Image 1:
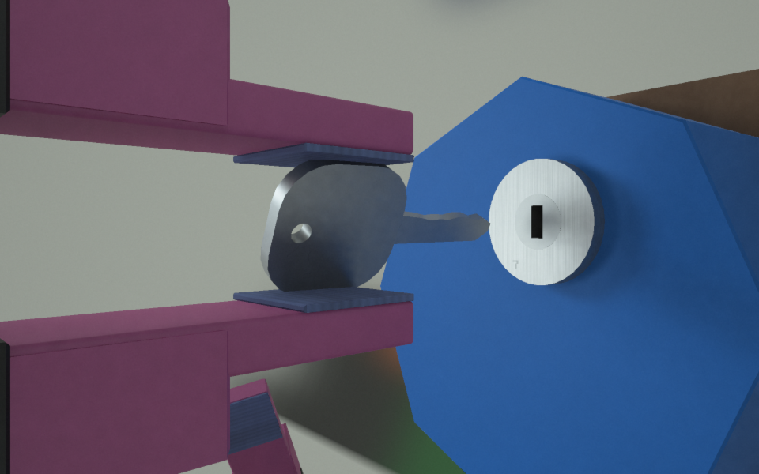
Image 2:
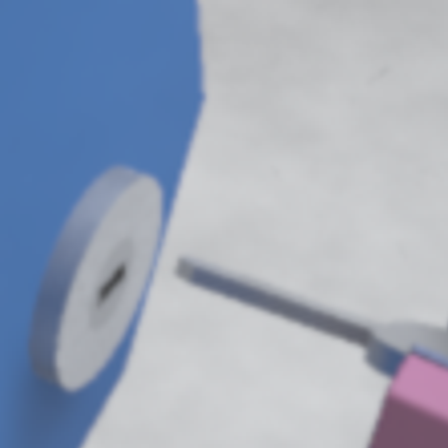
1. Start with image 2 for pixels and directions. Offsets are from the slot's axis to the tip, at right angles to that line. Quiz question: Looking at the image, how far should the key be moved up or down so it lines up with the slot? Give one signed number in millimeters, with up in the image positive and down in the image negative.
-5.3 mm

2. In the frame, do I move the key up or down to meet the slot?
down

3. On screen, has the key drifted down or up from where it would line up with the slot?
Up

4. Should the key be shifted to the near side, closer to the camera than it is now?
No

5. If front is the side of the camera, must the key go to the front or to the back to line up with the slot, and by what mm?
To the back, 5.3 mm.

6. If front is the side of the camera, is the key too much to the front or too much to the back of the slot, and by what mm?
Too much to the front, 5.3 mm.

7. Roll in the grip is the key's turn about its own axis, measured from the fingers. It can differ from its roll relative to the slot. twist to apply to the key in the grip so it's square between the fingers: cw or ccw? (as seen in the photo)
ccw

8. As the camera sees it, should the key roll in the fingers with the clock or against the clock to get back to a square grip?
against the clock

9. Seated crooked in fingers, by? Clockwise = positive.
+28.9°

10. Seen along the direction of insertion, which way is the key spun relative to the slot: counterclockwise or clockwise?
It's spun clockwise.

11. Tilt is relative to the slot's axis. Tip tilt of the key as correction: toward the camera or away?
As correction, the tip should be tilted 2.5° toward the camera.
